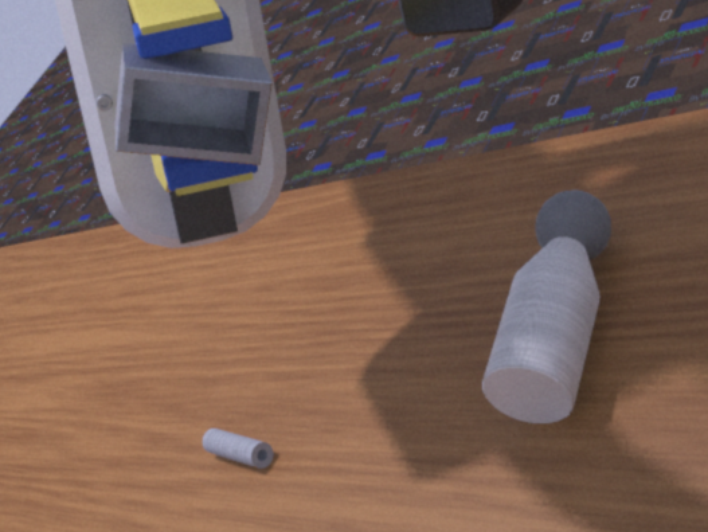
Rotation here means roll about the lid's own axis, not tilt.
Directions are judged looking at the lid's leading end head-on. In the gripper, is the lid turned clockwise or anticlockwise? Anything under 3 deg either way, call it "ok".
Clockwise

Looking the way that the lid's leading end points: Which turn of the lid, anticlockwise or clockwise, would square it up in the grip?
Clockwise
